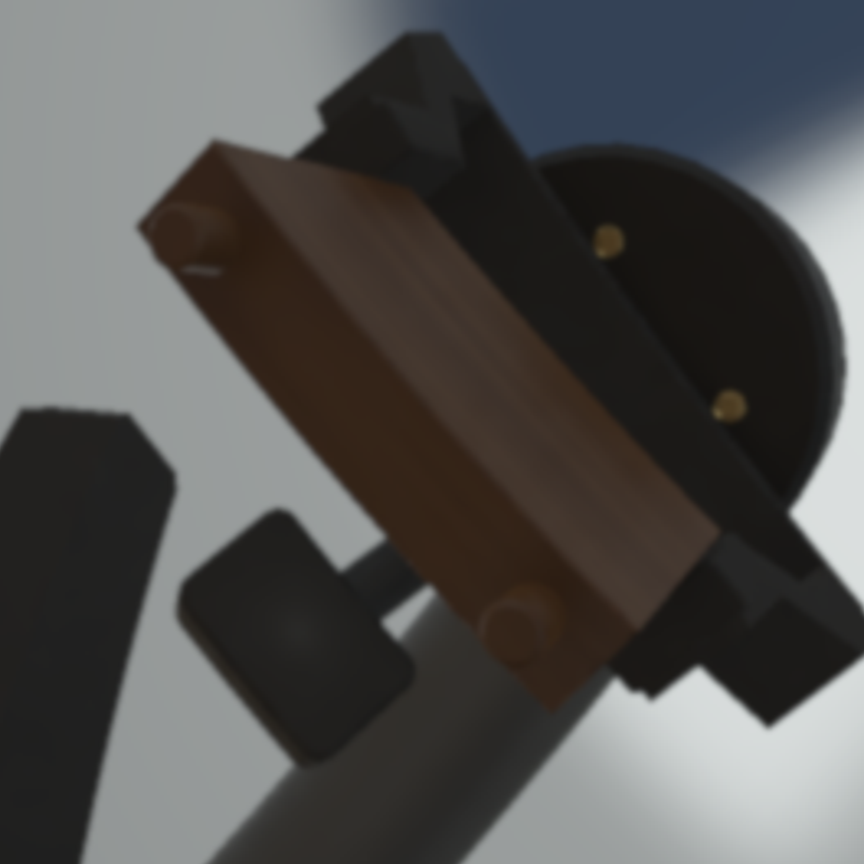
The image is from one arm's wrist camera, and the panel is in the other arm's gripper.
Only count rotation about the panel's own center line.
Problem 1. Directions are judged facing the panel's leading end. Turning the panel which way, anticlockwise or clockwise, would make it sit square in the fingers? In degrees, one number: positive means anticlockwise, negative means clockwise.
-7
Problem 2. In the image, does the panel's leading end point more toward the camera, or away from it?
toward
